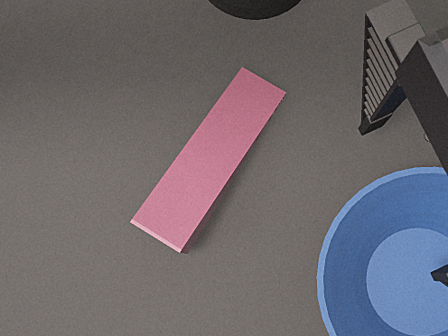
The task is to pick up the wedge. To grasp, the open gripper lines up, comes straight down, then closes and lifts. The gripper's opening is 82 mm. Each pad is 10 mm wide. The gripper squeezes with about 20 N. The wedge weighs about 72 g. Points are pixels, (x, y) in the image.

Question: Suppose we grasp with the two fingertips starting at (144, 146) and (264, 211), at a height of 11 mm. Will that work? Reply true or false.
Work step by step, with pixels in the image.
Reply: Way in: clear.
The fingers overlap it by 17 mm from their tips.
Width at the pads: 32 mm
Once gripped, the pads press on it head-on.
Weight: about 72 g
Center of mass: (199, 179), 2 mm horizontally from the middle of where it's gripped
The pads can hold that.
Answer: true
